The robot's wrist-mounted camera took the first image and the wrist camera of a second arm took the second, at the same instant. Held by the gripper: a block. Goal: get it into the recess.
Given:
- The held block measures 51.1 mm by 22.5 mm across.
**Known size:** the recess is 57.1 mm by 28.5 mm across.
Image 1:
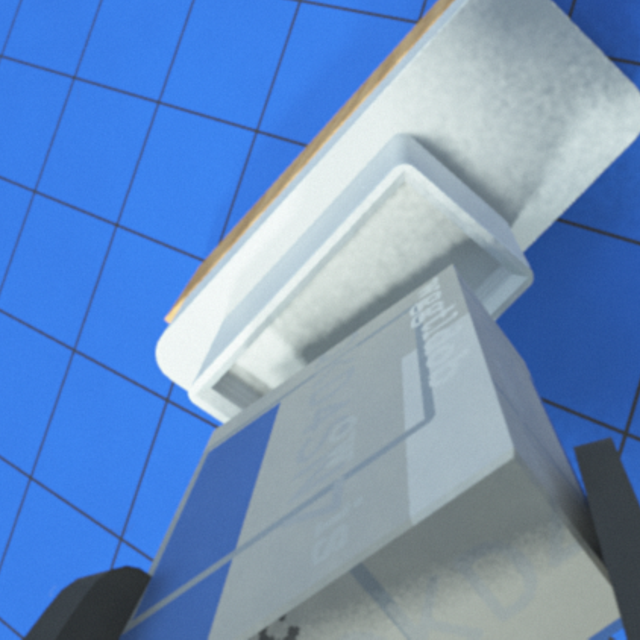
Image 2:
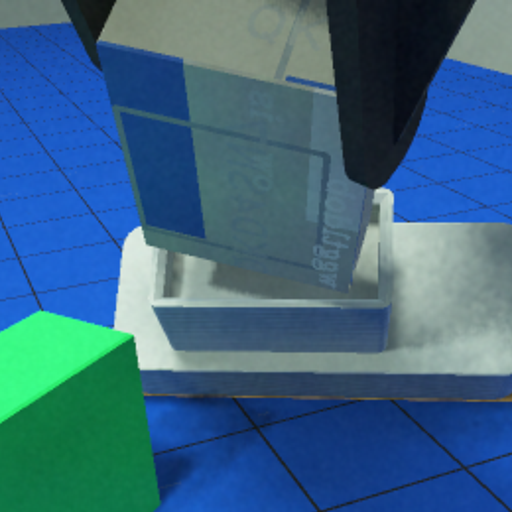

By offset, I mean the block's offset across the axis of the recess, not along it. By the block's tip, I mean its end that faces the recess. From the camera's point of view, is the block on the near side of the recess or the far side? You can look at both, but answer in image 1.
The far side.
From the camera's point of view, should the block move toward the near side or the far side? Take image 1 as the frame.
Toward the near side.
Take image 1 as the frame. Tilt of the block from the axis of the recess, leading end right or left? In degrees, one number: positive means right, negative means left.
0
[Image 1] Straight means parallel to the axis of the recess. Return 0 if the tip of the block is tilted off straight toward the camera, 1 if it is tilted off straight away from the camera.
1
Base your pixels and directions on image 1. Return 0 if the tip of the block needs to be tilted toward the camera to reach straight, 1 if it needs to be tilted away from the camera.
0
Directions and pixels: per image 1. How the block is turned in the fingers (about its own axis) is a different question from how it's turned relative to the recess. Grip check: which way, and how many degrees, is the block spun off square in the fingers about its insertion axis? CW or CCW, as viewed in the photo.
CCW 18°
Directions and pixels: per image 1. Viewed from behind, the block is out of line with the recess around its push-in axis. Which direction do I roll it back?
Counterclockwise
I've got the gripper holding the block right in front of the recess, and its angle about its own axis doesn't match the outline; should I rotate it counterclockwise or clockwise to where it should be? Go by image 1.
Rotate it 13° counterclockwise.
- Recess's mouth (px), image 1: (360, 336)
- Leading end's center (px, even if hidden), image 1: (370, 394)
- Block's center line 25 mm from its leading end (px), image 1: (367, 476)
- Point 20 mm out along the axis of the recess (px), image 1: (356, 394)
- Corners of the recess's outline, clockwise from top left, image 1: (405, 183), (514, 278), (321, 471), (208, 393)
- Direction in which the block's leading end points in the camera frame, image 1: [-0.09, -0.17, 0.98]
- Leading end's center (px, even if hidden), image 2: (258, 232)
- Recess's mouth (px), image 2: (271, 246)
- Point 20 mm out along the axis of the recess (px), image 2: (264, 201)
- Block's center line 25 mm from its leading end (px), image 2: (256, 161)
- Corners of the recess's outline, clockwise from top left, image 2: (170, 200), (380, 199), (378, 295), (160, 294)
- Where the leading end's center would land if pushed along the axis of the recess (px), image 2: (264, 261)
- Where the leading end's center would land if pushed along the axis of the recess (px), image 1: (372, 355)
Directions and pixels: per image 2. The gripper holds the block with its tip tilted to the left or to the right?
The tip is tilted to the left.
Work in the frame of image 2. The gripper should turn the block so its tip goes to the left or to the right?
So the tip goes to the right.
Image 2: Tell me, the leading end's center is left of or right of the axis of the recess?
Left
